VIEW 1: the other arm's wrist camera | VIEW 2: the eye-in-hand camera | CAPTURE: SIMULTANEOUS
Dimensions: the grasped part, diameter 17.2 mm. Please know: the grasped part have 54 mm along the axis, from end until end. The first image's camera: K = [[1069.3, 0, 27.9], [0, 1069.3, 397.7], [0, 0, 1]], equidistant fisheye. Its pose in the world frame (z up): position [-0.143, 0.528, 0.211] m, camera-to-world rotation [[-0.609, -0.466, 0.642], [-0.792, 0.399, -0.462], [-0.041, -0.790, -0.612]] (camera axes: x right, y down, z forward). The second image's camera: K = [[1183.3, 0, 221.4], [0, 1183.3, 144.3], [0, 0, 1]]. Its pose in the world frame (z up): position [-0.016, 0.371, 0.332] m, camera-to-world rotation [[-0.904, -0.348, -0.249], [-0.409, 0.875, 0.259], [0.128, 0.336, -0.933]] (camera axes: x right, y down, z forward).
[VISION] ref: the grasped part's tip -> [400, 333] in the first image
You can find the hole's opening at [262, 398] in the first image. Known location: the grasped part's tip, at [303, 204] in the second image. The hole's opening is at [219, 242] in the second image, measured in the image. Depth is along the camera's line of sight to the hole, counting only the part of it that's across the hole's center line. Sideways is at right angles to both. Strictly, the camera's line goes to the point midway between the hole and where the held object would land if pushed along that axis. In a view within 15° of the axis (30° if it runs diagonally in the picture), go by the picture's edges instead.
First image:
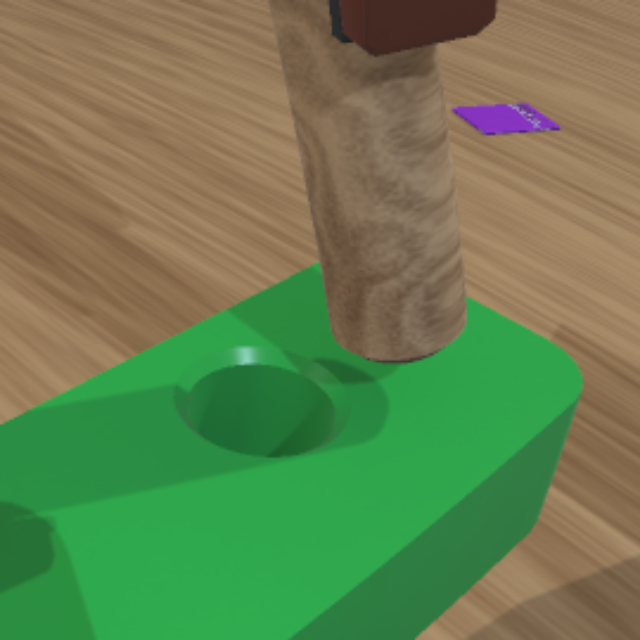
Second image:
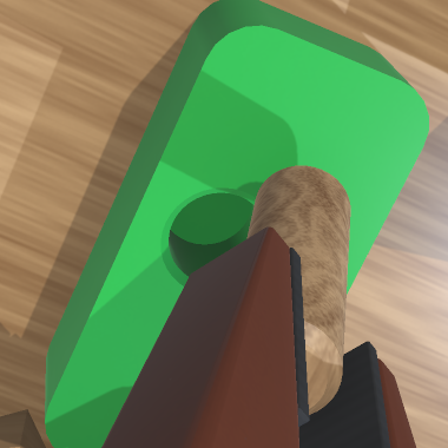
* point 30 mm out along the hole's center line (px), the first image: [284, 178]
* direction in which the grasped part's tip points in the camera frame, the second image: [0.12, -0.39, 0.91]
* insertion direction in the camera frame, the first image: [0.04, 0.79, 0.61]
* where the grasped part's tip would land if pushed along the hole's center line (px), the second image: [295, 188]
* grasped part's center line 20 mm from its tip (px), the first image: [381, 188]
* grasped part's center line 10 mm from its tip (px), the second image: [299, 229]
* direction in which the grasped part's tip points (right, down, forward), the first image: [0.29, 0.79, 0.54]

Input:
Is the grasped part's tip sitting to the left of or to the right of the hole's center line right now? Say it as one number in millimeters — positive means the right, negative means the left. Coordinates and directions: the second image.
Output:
16.9

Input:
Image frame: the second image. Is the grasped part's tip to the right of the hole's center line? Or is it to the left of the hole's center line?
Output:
right

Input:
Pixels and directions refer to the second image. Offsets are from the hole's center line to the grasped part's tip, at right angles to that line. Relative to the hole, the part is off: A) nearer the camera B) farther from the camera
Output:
A

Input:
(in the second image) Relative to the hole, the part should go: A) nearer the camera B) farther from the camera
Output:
B
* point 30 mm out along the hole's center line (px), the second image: [242, 318]
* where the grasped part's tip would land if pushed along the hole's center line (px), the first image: [390, 382]

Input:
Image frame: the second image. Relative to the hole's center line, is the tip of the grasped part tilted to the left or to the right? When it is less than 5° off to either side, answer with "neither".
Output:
right

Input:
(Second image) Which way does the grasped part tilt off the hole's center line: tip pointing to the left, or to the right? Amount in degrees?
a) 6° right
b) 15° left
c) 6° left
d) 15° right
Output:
d
